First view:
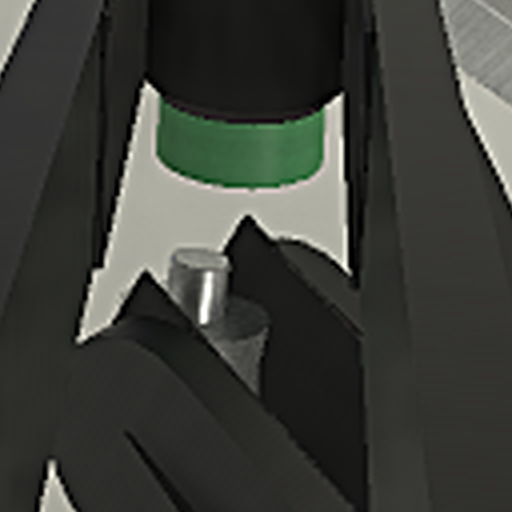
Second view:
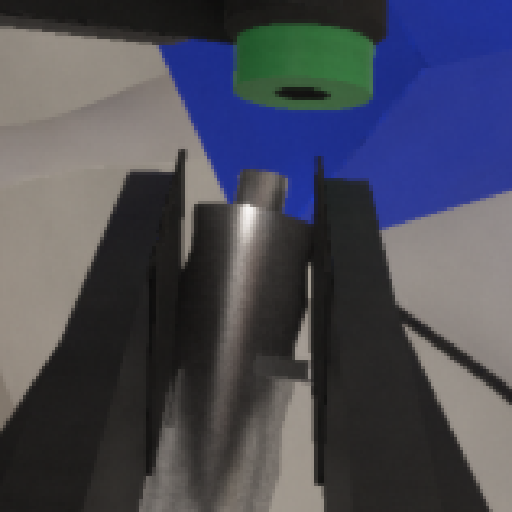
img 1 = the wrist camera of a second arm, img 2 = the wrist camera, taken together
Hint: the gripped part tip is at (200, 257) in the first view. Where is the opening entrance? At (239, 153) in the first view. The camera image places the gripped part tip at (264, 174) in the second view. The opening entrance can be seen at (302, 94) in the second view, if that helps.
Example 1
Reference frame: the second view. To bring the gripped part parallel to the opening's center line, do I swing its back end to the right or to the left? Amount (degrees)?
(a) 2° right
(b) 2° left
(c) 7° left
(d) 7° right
d
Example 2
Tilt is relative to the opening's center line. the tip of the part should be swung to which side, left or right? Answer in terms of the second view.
left
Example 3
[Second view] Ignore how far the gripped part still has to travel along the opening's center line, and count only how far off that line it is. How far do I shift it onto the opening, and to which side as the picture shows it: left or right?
4 mm to the right
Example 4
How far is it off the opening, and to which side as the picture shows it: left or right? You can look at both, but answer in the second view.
4 mm to the left
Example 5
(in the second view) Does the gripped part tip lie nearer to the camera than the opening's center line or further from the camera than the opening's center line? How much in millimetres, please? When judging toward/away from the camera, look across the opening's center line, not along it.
Further, 1 mm
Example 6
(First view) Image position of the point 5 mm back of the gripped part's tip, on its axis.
(193, 312)
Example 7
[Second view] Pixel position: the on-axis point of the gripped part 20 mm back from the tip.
(230, 363)
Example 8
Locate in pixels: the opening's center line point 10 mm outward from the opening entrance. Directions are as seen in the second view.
(299, 184)
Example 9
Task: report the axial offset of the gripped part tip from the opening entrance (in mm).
9 mm
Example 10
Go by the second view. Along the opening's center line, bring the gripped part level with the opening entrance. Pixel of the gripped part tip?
(268, 94)
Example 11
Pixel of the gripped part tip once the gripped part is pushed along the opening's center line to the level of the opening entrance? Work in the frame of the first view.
(205, 162)
